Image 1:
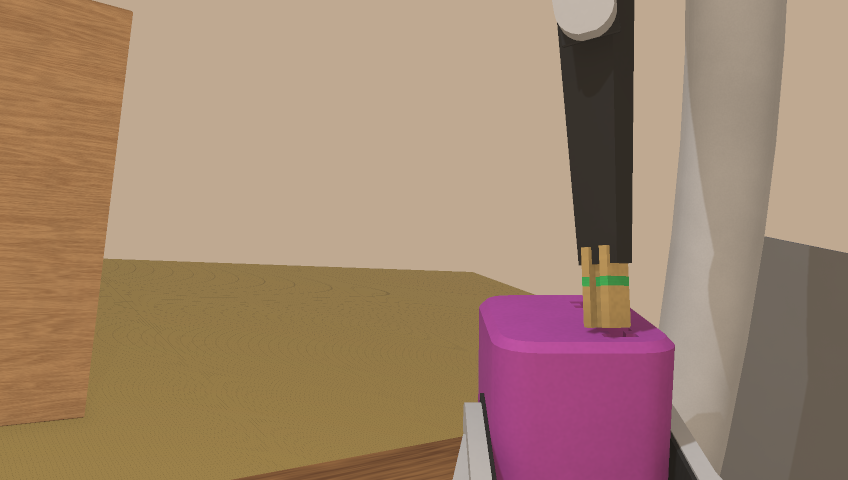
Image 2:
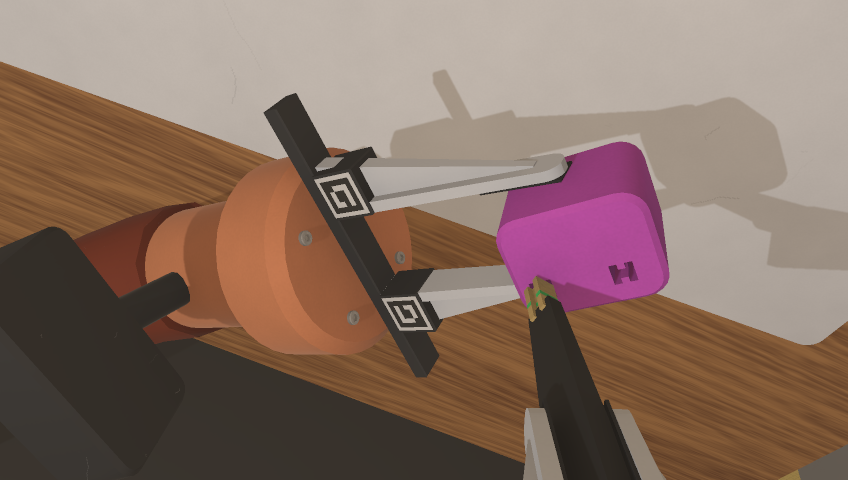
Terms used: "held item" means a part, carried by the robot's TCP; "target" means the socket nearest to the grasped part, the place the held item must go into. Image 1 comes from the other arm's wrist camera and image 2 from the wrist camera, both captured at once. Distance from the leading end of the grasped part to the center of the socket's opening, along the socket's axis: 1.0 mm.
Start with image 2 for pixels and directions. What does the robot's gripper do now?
Tilt the part's back end 12° left and 7° away from the camera, pivoting on its tip. Twist it 35° clockwise, as seen from its back end. Move the part 1.3 mm right and 1.4 mm away from the camera. Then slide it straight in.

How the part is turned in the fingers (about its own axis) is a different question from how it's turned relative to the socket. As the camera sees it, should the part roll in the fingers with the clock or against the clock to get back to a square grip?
against the clock

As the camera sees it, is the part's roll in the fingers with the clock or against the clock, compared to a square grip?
with the clock
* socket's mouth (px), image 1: (616, 332)
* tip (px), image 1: (607, 327)
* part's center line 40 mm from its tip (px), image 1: (598, 101)
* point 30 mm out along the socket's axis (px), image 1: (623, 157)
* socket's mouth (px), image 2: (543, 290)
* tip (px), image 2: (538, 287)
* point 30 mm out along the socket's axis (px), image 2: (532, 369)
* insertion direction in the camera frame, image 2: [0.23, -0.54, 0.81]
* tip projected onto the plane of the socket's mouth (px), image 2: (538, 285)
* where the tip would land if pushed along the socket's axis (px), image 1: (607, 333)
